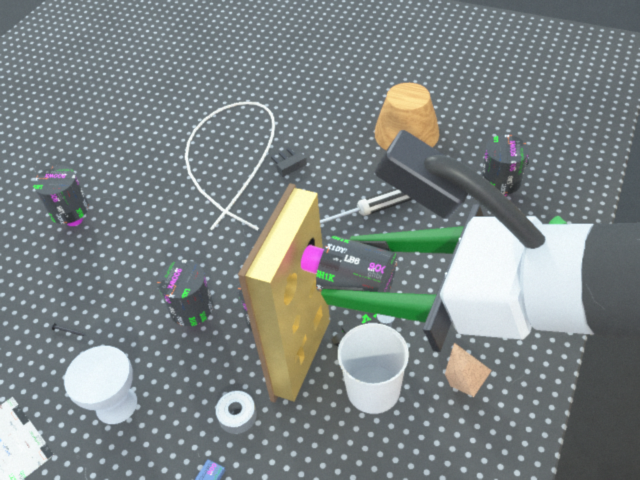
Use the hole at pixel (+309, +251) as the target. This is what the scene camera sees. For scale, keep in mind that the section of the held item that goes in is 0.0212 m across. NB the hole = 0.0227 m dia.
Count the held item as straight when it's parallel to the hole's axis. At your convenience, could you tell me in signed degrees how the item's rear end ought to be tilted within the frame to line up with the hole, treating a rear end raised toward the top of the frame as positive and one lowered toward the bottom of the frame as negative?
+2.0°
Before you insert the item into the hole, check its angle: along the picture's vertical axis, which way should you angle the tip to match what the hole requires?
Down
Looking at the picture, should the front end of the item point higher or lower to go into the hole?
lower
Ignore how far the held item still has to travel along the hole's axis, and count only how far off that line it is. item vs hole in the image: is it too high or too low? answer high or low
low
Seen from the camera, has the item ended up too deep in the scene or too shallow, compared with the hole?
Too shallow
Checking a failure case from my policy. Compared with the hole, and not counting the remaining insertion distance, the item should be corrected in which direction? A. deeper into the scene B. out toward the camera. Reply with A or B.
A
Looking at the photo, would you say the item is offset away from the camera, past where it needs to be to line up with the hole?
No
